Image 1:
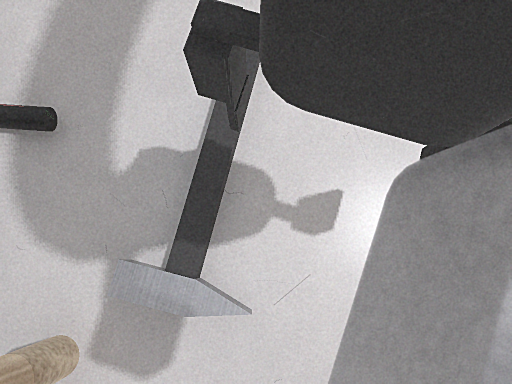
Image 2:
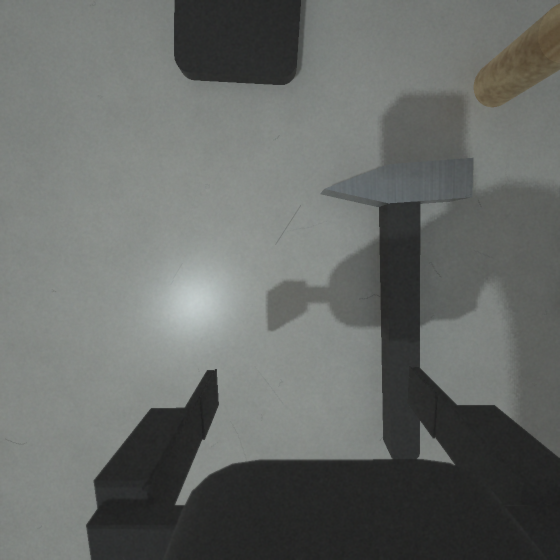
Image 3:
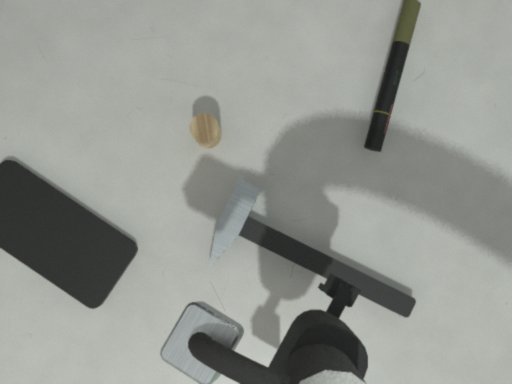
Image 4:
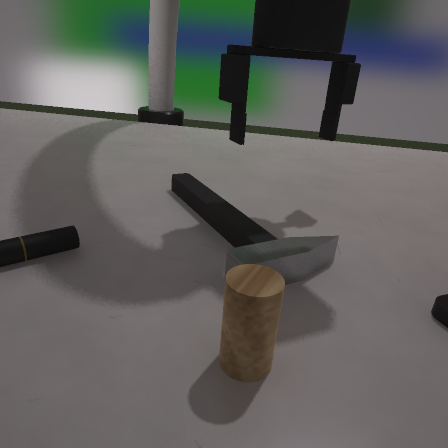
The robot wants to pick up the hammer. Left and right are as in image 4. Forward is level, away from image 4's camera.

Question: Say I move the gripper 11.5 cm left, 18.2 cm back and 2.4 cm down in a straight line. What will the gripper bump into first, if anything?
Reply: Nothing
